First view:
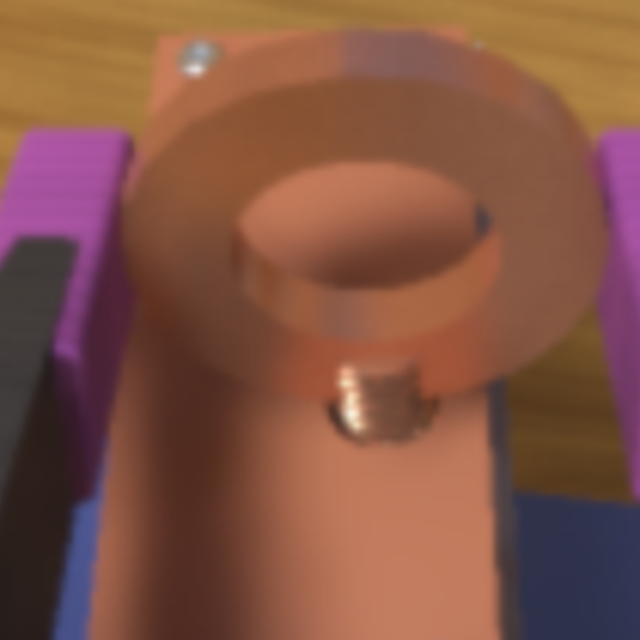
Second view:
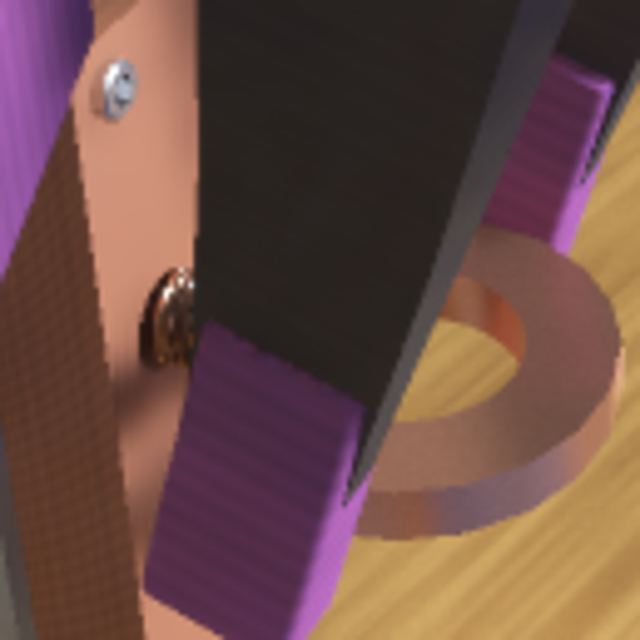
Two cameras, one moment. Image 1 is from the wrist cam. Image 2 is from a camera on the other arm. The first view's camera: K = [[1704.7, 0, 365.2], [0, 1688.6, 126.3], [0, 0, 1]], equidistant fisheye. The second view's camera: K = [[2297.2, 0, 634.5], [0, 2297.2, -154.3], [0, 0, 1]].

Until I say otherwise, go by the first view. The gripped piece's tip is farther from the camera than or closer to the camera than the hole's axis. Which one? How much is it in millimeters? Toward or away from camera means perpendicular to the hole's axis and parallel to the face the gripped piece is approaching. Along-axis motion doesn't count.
2 mm closer

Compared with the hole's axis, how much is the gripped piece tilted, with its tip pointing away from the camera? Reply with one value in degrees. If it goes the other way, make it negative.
-2

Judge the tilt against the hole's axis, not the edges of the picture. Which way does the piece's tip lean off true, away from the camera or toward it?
Toward

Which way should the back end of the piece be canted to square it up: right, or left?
It should be canted right.
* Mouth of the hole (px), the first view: (380,403)
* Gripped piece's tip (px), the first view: (388,408)
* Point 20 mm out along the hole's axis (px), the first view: (372,274)
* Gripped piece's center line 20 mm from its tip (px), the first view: (371,272)
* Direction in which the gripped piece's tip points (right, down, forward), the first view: [0.09, 0.72, 0.68]
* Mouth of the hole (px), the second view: (165,319)
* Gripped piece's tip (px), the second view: (173,314)
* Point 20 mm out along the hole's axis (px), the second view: (344,361)
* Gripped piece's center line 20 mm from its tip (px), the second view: (358,355)
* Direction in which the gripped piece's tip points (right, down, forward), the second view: [-0.96, -0.15, 0.25]
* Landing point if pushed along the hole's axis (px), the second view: (159,310)
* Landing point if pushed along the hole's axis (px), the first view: (389,418)

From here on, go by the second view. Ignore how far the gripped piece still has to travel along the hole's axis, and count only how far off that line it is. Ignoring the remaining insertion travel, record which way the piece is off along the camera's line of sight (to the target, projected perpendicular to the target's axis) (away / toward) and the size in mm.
Toward, 2 mm

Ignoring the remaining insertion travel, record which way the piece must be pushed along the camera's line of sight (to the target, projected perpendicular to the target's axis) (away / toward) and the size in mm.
Away, 2 mm
